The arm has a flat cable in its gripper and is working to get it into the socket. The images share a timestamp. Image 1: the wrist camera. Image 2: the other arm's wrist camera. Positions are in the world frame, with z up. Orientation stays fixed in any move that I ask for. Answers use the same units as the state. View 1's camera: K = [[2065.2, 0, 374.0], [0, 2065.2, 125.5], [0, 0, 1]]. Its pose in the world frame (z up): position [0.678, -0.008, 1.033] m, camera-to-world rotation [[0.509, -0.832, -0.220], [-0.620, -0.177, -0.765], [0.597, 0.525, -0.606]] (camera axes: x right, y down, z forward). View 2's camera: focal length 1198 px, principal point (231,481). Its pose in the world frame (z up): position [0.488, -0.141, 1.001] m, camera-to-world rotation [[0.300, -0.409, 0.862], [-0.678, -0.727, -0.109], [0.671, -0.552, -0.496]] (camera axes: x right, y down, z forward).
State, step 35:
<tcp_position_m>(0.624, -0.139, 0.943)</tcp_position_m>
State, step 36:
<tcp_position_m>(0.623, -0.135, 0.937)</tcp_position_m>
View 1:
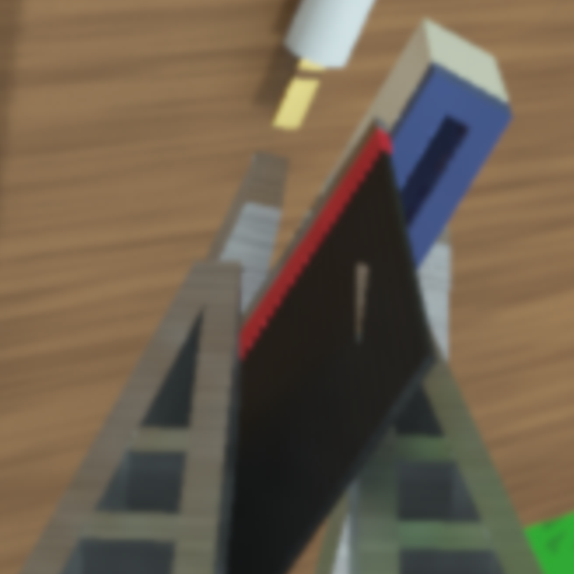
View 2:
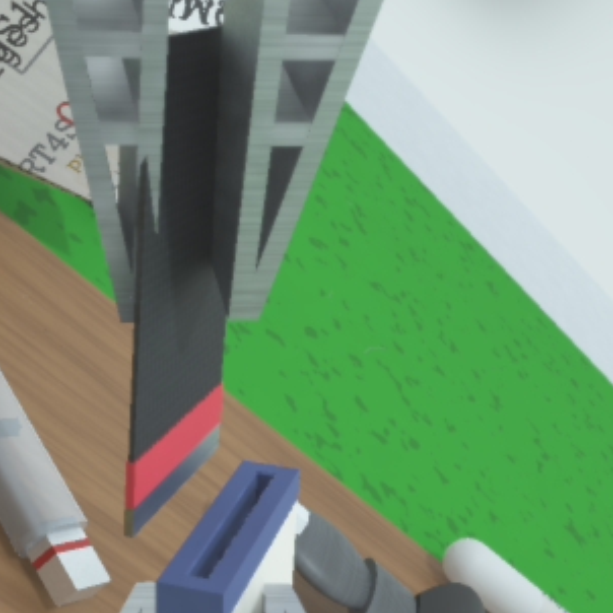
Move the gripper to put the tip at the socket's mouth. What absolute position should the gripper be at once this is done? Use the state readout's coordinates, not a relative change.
(0.625, -0.144, 0.939)
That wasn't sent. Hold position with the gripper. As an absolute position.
(0.623, -0.135, 0.937)
